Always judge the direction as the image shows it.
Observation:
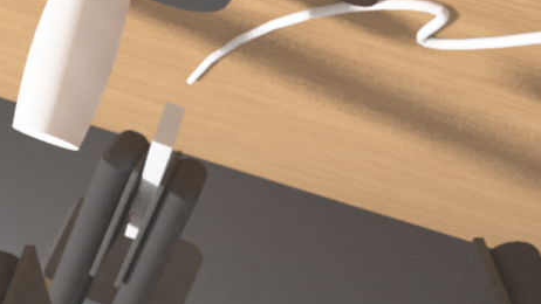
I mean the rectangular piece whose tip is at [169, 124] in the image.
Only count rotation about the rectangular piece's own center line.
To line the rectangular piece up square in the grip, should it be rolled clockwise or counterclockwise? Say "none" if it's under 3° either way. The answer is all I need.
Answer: Clockwise

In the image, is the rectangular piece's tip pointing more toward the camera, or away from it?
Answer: Toward
